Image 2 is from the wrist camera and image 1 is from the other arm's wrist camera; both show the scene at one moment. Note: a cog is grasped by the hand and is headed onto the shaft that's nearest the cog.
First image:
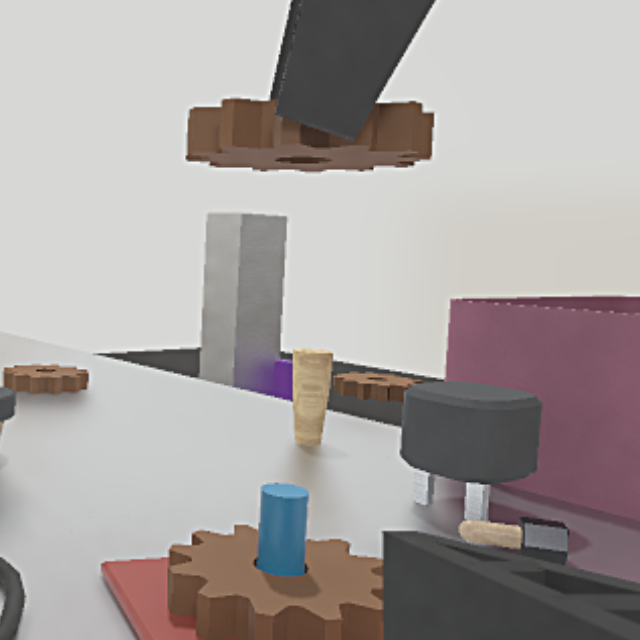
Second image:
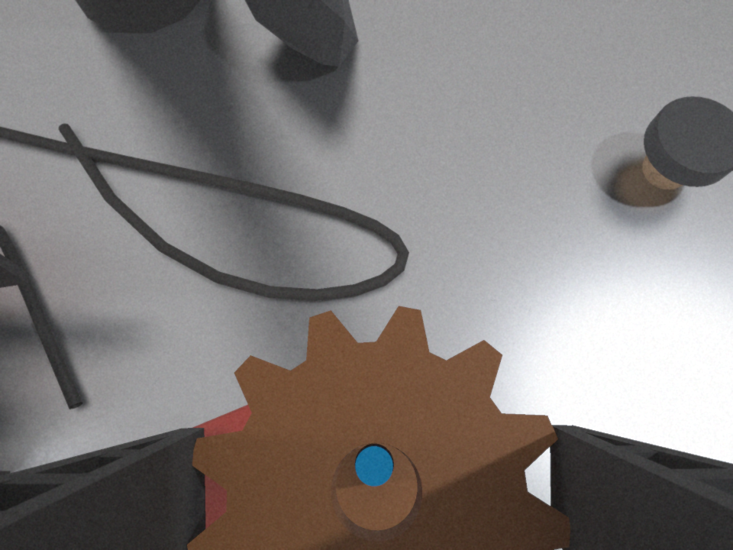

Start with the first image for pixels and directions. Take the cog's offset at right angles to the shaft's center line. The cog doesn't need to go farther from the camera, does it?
No, it doesn't.
